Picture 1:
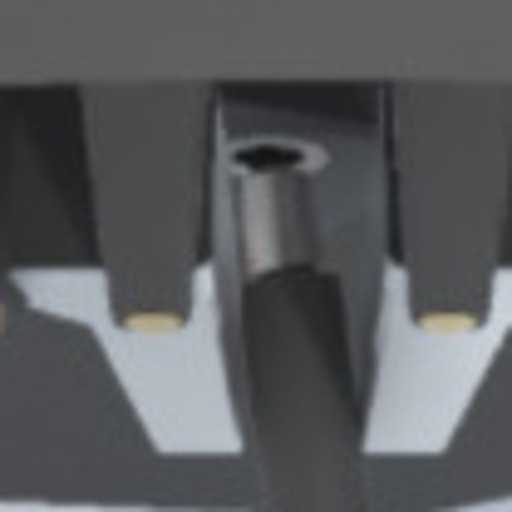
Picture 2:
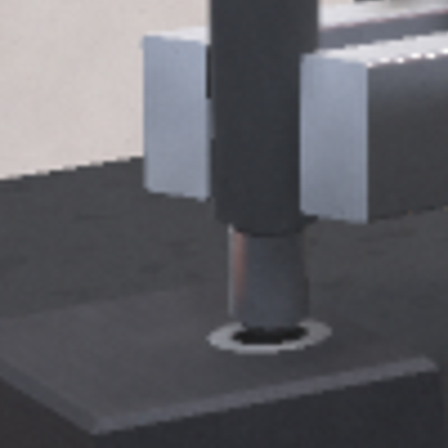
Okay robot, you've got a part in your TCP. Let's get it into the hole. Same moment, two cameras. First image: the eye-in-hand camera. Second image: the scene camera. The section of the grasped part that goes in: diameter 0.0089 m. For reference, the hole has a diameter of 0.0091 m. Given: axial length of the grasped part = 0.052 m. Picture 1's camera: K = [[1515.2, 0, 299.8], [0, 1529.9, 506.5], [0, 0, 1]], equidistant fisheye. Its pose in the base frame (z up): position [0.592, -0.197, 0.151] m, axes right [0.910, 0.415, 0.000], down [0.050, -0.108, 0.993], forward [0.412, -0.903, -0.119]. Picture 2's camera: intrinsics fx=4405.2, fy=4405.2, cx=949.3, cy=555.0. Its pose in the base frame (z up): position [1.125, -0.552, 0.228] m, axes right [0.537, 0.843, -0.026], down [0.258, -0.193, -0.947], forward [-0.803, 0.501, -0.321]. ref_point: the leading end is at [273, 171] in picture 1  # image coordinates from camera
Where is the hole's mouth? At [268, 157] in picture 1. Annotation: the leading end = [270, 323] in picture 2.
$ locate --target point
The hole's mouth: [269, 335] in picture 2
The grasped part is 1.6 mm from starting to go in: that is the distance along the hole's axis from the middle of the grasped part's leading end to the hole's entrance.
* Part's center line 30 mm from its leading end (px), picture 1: [306, 417]
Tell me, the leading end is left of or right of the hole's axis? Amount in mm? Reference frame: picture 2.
Right, 0.1 mm
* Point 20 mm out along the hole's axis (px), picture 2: [256, 168]
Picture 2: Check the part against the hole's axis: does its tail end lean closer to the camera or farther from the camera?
Closer
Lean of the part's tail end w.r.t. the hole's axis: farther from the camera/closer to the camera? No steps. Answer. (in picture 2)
Closer
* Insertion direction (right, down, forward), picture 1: [0.00, -0.99, 0.12]
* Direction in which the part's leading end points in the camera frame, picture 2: [-0.05, 0.90, 0.44]
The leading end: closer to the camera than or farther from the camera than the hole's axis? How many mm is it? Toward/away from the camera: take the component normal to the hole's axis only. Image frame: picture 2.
Closer, 0.7 mm
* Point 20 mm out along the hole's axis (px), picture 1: [267, 319]
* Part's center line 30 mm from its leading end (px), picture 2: [265, 81]
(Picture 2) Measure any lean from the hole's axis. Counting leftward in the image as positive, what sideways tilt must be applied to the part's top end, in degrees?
3°
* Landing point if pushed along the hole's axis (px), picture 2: [271, 336]
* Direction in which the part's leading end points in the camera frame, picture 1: [-0.13, -0.99, 0.05]
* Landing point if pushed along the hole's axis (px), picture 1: [273, 158]
